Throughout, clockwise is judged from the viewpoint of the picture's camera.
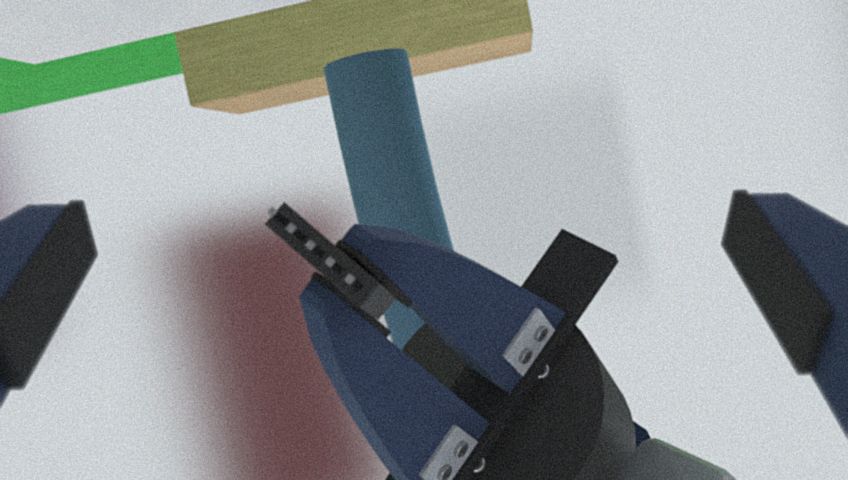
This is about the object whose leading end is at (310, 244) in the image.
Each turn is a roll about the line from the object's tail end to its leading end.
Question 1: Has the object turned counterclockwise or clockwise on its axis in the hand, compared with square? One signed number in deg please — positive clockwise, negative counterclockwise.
5
